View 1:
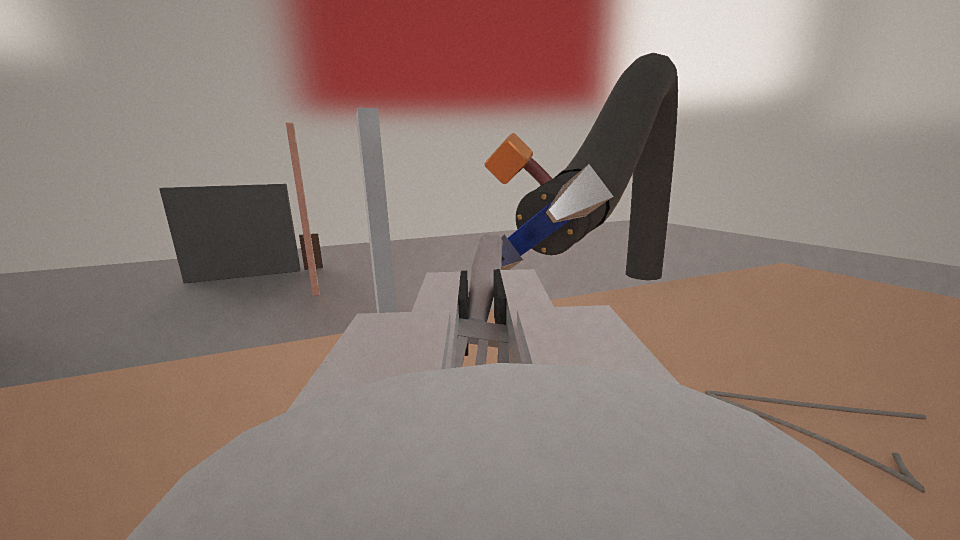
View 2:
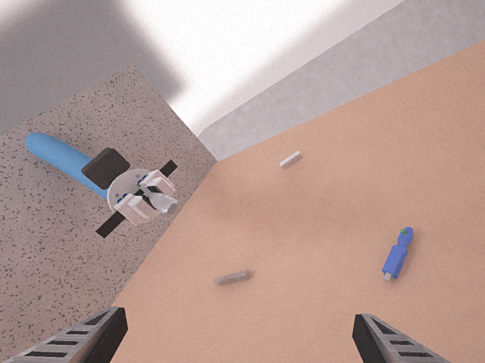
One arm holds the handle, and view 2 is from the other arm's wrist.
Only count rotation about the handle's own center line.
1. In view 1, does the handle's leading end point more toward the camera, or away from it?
Away
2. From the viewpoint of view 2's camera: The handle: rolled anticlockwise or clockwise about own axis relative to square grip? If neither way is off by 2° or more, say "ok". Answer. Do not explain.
Anticlockwise
